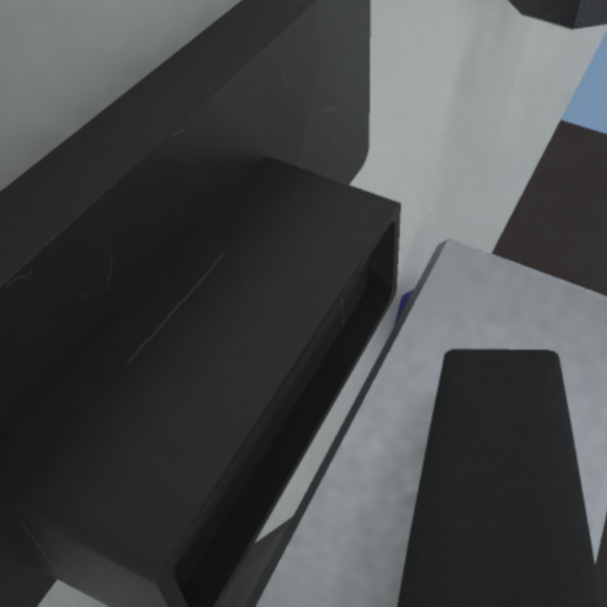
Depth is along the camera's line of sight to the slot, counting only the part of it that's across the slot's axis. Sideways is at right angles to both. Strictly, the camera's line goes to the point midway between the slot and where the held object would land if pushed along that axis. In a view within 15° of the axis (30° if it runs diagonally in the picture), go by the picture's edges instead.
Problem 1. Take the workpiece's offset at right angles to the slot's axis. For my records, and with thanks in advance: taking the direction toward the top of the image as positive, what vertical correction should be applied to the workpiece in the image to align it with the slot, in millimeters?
+1.3 mm
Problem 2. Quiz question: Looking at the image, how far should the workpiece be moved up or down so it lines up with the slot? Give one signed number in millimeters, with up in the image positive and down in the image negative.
+1.3 mm
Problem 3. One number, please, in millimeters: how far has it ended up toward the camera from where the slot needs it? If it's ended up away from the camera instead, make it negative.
+7.5 mm
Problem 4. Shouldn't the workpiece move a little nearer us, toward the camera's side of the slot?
No
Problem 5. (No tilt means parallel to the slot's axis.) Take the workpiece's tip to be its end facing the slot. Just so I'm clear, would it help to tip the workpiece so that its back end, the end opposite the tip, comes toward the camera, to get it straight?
Yes
